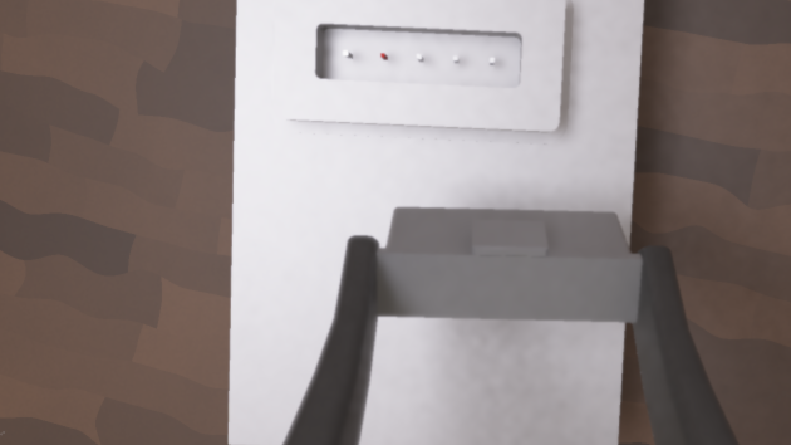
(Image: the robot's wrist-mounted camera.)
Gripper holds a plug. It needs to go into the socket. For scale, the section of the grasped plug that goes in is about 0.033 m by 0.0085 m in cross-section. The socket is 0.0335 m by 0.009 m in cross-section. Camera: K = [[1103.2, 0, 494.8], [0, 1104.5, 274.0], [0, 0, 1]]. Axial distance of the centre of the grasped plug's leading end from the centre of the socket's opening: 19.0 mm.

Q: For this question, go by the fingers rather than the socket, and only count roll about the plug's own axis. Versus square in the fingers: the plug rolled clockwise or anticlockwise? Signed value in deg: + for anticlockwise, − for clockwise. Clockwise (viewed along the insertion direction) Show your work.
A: Across its leading end, its midline runs from (393, 233) to (615, 238)
Square in the fingers, that would run from (393, 231) to (615, 239)
So it's rolled about 1° anticlockwise
Answer: 1

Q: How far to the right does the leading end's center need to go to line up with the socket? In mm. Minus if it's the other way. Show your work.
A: Leading end at (504, 235), socket at (418, 55)
Gap along the axis ≈ 19.0 mm
Pushed straight in, it lands at (503, 227)
Its miss has a component of 84.2 px to the right
Scale that way ≈ 6.1 px/mm
Offset = 84.2 / 6.1 = 13.8 mm
Answer: -13.8

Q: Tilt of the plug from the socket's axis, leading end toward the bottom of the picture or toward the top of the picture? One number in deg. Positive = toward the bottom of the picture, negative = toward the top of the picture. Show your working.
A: Leading end at (504, 235)
20 mm back along its center line: (508, 287)
If it were straight, that would be at (507, 247)
The difference has a component of 41.1 px toward the bottom of the picture
At about 7.61 px/mm, that's 41.1 / 7.61 = 5.4 mm
Its rear end leans asin(5.4 / 20) = 16° that way, so its leading end points toward the top of the picture
Answer: -16

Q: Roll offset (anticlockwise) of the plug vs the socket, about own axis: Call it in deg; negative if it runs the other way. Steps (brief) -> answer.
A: Across its leading end, its midline runs from (393, 233) to (615, 238)
Matched to the socket, that would run from (393, 231) to (615, 240)
So it's rolled about 1° anticlockwise
Answer: 1

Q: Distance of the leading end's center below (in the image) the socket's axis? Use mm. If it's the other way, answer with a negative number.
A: 27.9

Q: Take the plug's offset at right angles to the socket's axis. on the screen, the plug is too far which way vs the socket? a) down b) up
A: a

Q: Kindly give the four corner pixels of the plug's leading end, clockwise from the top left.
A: (393, 205), (617, 211), (613, 265), (393, 259)

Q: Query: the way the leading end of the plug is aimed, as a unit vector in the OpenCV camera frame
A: [-0.02, -0.37, 0.93]

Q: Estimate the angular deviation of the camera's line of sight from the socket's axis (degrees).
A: 6

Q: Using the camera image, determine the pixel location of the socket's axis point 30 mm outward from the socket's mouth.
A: (404, 36)

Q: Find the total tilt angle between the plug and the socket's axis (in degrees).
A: 16
